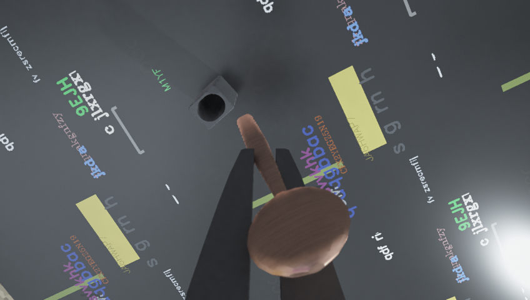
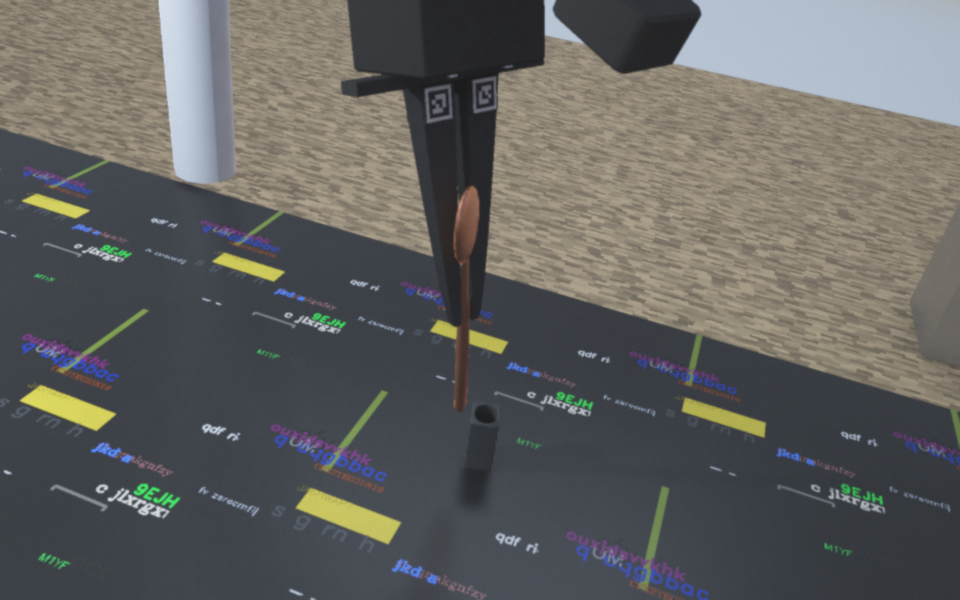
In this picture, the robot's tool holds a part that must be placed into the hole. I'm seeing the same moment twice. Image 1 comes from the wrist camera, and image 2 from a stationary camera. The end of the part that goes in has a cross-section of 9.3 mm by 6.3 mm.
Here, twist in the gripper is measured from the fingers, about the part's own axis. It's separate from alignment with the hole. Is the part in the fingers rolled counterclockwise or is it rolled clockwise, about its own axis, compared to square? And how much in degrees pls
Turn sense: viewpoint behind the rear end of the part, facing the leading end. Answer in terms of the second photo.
25.8° counterclockwise
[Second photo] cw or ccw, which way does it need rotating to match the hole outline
ccw
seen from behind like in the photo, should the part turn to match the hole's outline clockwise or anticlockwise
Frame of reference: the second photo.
anticlockwise
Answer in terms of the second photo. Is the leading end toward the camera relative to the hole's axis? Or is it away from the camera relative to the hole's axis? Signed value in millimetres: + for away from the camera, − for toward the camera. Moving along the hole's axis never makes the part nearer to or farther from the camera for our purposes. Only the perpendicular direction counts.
-12
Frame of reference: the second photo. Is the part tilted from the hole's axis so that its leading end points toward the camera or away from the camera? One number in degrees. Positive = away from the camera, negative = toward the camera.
7.8
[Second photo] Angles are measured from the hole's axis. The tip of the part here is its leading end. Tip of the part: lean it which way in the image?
Left
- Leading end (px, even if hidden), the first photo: [244, 119]
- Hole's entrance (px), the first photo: [211, 107]
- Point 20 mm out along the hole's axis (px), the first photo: [206, 116]
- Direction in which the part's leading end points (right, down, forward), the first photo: [-0.15, -0.28, 0.95]
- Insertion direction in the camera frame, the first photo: [0.00, -0.32, 0.95]
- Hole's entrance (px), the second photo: [486, 413]
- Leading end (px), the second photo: [460, 408]
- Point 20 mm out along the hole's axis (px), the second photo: [490, 388]
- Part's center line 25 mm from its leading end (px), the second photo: [461, 379]
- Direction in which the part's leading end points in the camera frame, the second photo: [-0.04, 0.75, 0.66]
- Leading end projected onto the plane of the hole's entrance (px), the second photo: [458, 422]
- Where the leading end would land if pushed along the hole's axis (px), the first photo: [245, 114]
